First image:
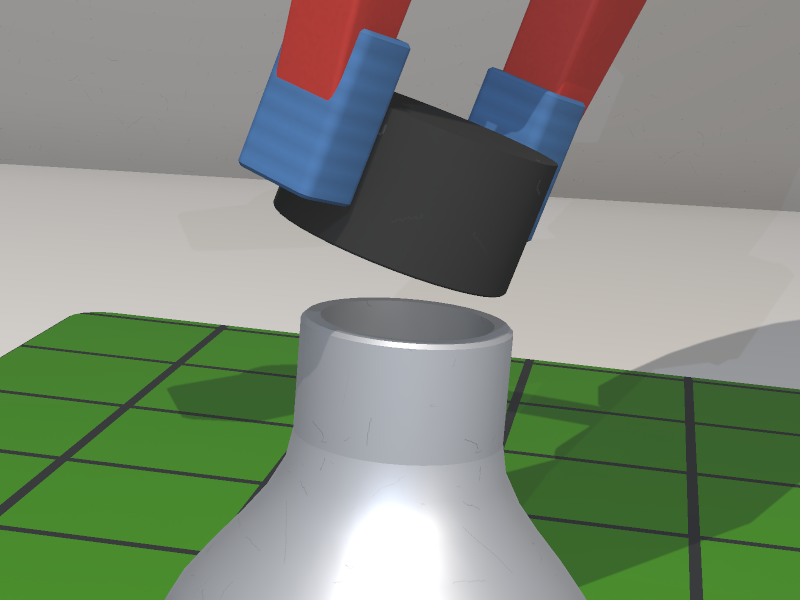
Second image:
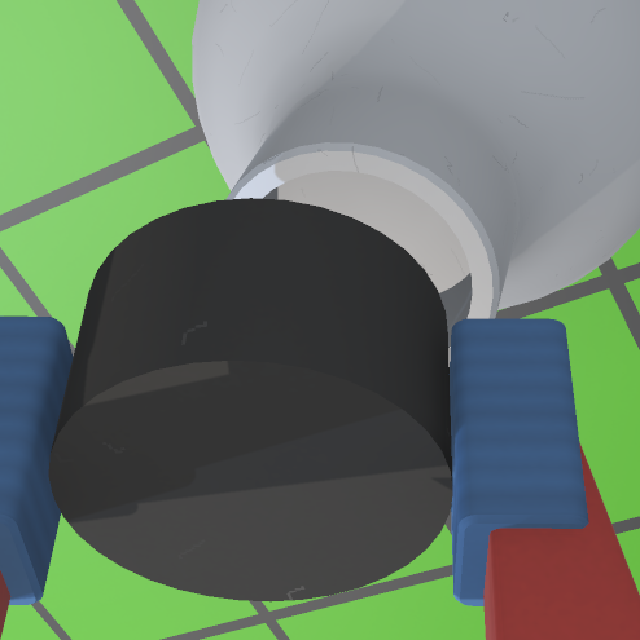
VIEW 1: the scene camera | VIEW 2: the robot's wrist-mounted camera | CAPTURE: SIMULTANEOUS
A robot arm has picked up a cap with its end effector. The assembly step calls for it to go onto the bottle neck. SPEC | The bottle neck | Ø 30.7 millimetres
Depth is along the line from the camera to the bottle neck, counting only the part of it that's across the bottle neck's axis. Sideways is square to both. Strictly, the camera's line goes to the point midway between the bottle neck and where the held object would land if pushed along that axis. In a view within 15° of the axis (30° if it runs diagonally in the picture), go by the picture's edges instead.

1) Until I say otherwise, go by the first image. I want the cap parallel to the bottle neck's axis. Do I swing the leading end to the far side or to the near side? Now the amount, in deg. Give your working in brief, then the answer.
If it were straight, the cap would be seen about 80° from end-on
It's seen about 81° from end-on
Its tail end leans 81 - 80 = 1° to the far side, so its leading end points to the near side
So: 1 degree to the far side

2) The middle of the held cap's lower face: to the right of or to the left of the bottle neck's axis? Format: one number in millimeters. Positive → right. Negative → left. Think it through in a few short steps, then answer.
Leading end at (389, 248), bottle neck at (407, 319)
Gap along the axis ≈ 11.1 mm
Pushed straight on, it lands at (383, 324)
Its miss has a component of 23.6 px left
Scale that way ≈ 7.01 px/mm
Offset = 23.6 / 7.01 = 3.4 mm
So: -3.4

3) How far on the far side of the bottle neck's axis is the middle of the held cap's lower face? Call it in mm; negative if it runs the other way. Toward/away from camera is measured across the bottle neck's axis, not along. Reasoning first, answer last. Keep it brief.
The first image: leading end at (389, 248), bottle neck at (407, 319)
The second image: leading end at (268, 332), bottle neck at (352, 280)
Let g be the gap along the axis, d the offset away from the first image's camera, and s the offset to the right in the first image
s ≈ -3.4 mm
In the first image it looks 9.8 mm out along the axis: 0.98 g + 0.22 d = 9.8
In the second image it looks 8.0 mm out along the axis: 0.56 g - 0.7 d + 0.44 s = 8.0
Solving: g = 11.1 mm, d = -4.7 mm
So: -4.7

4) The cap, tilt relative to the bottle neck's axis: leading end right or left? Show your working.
Leading end at (389, 248)
10 mm back along its center line: (415, 181)
If it were straight, that would be at (394, 177)
The difference has a component of 20.9 px right
At about 7.2 px/mm, that's 20.9 / 7.2 = 2.9 mm
Its tail end leans asin(2.9 / 10) = 17° that way, so its leading end points left
So: Left
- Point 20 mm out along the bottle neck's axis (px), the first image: (418, 182)
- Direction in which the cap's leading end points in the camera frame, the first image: [-0.36, 0.91, 0.18]
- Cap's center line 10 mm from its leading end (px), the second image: (261, 411)
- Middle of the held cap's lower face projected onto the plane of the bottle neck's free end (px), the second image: (298, 275)
